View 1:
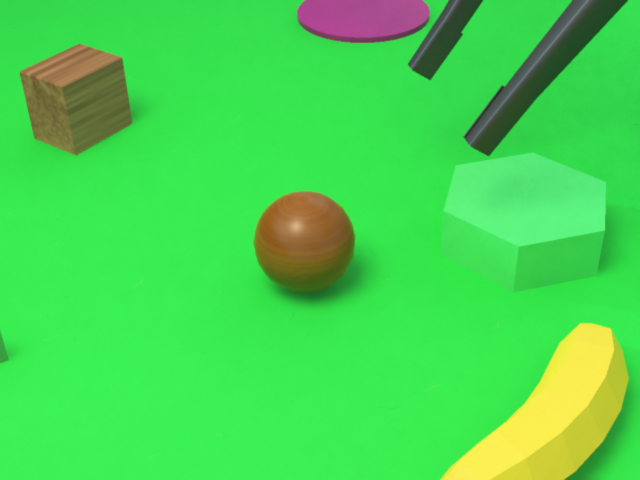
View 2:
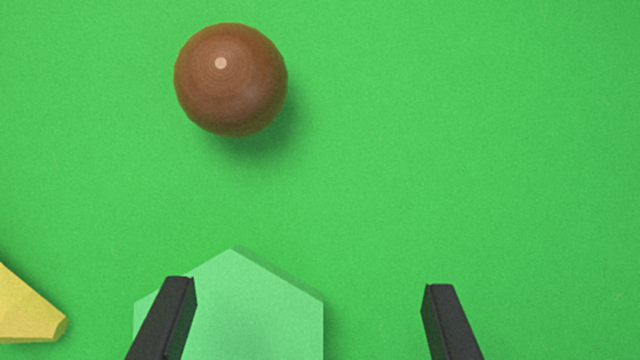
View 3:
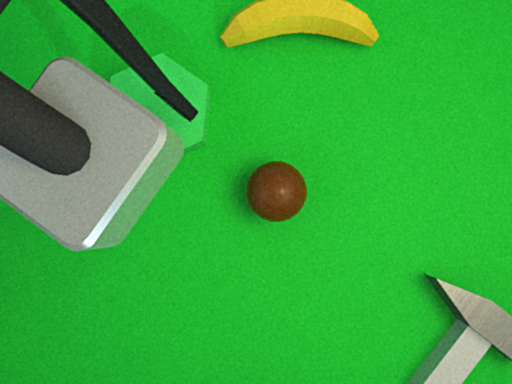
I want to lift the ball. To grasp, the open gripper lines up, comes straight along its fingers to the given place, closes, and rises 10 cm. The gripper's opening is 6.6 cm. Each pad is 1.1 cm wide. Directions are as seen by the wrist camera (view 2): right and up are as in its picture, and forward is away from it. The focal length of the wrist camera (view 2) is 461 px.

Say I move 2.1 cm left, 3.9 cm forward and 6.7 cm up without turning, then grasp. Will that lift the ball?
Yes

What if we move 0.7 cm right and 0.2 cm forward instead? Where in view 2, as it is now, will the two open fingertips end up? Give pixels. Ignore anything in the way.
(223, 289) and (446, 295)

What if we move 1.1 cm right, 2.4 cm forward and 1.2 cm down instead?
(247, 308) and (439, 313)

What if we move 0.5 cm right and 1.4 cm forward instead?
(224, 279) and (429, 285)
